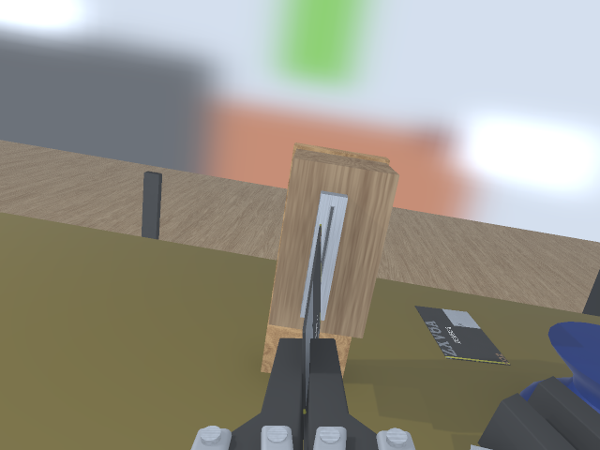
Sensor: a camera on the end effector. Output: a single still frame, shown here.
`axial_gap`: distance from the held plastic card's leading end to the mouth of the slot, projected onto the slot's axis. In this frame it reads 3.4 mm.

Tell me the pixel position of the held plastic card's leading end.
(320,275)
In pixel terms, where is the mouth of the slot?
(322,260)
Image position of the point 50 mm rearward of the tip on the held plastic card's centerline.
(312,336)
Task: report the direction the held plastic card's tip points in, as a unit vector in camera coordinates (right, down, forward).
[0.08, -0.36, 0.93]
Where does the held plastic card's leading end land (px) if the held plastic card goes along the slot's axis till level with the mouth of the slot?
(319,272)
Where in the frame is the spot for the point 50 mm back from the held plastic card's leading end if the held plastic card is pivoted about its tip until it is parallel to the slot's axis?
(321,329)
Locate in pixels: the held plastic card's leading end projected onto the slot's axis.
(323,262)
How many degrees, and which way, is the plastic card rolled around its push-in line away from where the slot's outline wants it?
9° counterclockwise.
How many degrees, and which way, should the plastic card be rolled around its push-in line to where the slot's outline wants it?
9° clockwise.
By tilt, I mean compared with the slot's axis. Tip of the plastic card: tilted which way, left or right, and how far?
4° to the right
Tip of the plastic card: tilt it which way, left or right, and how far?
4° to the left
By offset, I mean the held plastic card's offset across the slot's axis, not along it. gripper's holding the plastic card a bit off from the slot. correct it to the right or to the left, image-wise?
to the right
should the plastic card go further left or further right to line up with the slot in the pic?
further right
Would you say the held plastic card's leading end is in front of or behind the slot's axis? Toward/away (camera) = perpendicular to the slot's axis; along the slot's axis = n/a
behind
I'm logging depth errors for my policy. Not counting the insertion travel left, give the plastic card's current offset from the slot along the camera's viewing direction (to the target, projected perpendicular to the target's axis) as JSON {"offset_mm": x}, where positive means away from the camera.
{"offset_mm": 6.7}
